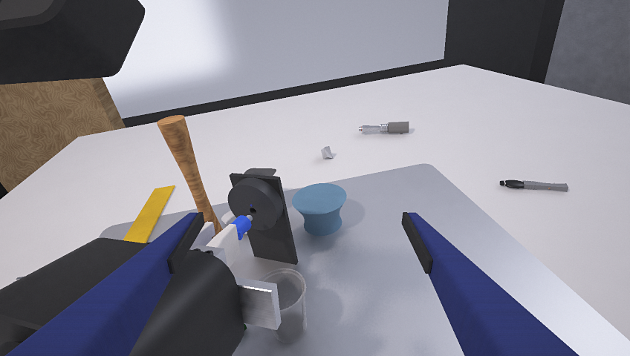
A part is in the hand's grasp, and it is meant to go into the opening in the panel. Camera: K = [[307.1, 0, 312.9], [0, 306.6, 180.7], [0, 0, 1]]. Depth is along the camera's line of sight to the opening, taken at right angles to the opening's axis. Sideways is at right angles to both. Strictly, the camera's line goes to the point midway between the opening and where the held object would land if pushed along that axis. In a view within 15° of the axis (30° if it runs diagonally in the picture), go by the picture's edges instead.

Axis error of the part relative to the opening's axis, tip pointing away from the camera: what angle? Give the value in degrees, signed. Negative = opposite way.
12

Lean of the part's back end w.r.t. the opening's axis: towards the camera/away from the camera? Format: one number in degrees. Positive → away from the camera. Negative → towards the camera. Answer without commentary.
-12

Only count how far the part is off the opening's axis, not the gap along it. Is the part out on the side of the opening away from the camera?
No

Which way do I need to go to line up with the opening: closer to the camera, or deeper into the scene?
Deeper into the scene.

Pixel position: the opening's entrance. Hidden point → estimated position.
[253, 211]

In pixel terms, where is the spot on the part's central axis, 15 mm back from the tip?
[239, 226]

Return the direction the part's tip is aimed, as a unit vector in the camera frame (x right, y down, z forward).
[0.30, -0.33, 0.89]

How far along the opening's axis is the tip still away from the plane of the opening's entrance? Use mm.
9 mm

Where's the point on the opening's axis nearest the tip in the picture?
[247, 217]

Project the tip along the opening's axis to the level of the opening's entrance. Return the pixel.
[255, 210]
